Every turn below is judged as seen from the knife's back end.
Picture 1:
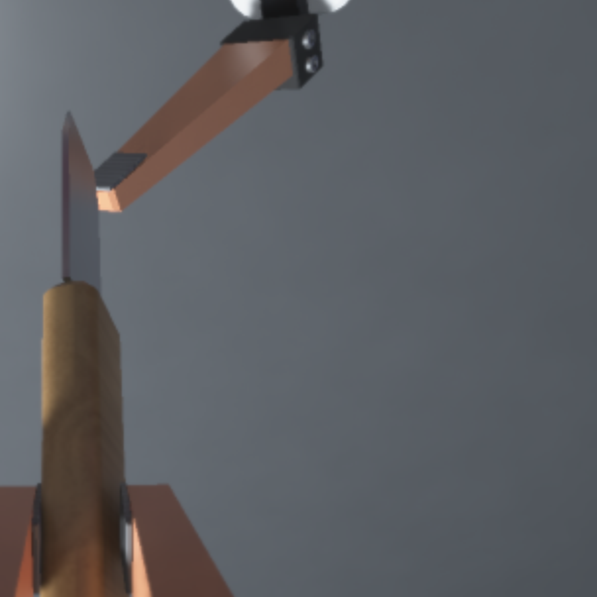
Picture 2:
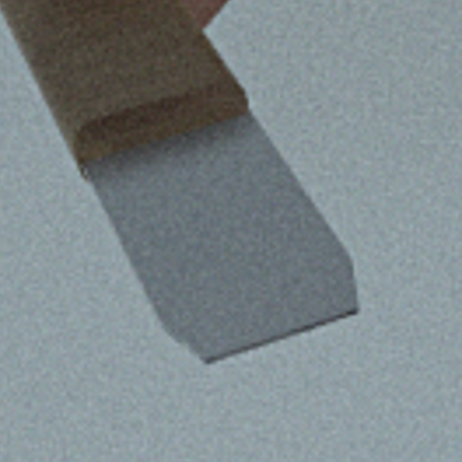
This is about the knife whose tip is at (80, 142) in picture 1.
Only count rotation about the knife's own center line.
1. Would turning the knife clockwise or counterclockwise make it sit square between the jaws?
clockwise
